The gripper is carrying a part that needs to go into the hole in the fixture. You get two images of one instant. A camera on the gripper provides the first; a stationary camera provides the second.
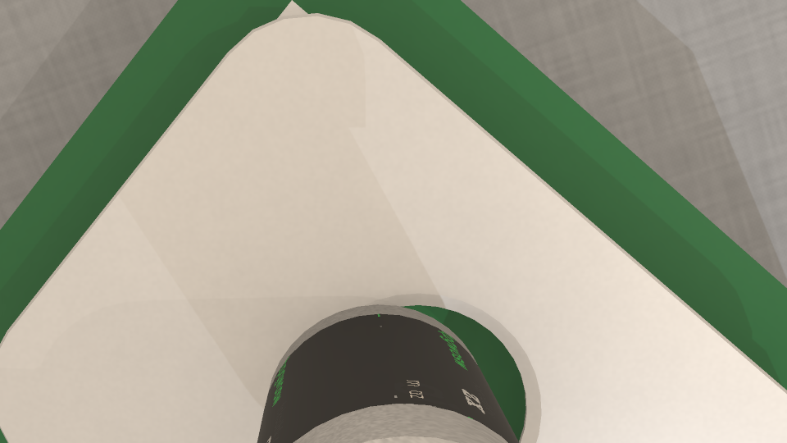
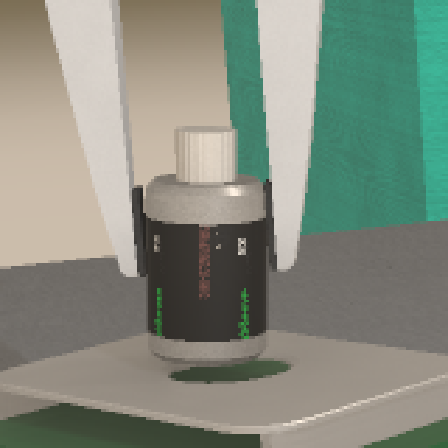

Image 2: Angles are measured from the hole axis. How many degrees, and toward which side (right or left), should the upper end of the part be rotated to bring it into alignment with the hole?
4° to the left

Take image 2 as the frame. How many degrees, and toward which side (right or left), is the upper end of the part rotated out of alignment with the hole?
4° to the right

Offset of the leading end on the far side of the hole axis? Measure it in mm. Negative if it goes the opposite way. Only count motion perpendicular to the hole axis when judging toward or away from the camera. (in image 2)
3.0

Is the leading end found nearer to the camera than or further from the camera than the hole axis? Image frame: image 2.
further

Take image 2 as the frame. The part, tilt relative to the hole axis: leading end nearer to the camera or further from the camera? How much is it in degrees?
1 degree further
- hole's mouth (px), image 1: x=417, y=413
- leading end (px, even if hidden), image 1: x=376, y=405
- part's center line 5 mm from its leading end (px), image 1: x=378, y=420
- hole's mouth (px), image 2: x=230, y=366
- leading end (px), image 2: x=207, y=354
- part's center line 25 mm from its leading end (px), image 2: x=206, y=254
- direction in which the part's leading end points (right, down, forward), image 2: [-0.02, 0.96, 0.26]
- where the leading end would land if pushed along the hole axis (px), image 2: x=208, y=365
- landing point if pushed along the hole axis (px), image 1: x=377, y=397
